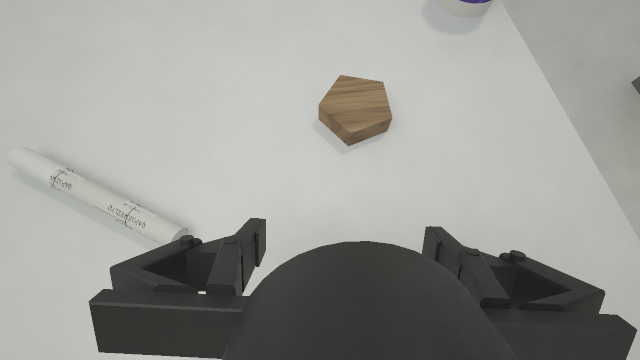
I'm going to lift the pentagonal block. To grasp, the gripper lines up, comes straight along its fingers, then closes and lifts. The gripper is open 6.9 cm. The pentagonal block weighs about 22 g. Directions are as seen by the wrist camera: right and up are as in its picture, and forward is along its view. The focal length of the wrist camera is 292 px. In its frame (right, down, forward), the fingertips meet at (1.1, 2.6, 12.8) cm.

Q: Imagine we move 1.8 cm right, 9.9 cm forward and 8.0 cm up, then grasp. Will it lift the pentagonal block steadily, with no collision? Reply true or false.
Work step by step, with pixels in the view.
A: Open fingertips: (313, 108) and (401, 111)
Their height above the table: 1.1 cm
Way in: clear.
The fingers overlap it by 1.6 cm from their tips.
Width at the pads: 5.4 cm
Once gripped, the pads press on it head-on.
Weight: about 22 g
Center of mass: (355, 109)
The pads can hold that.
Answer: true
